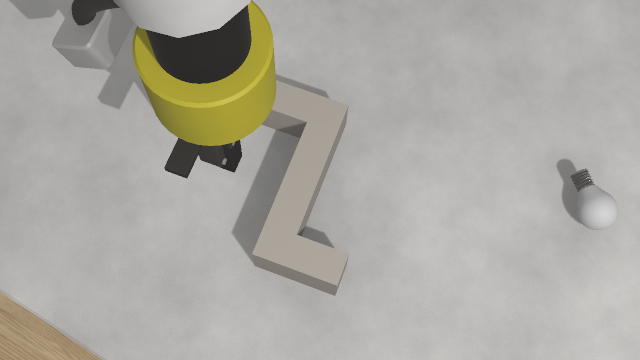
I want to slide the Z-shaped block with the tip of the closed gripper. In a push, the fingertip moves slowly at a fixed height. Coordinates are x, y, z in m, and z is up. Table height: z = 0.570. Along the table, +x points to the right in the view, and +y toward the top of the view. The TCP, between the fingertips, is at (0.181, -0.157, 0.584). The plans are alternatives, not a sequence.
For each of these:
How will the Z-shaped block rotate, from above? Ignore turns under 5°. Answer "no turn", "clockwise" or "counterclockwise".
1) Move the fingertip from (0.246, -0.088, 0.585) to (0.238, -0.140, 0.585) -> no turn
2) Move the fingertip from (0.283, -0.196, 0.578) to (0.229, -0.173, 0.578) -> no turn
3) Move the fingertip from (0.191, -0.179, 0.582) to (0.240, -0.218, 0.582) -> counterclockwise
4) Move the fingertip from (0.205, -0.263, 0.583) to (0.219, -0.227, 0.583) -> no turn
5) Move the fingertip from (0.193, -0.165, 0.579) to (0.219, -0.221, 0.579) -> counterclockwise
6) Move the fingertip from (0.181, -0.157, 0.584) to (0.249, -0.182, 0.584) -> no turn
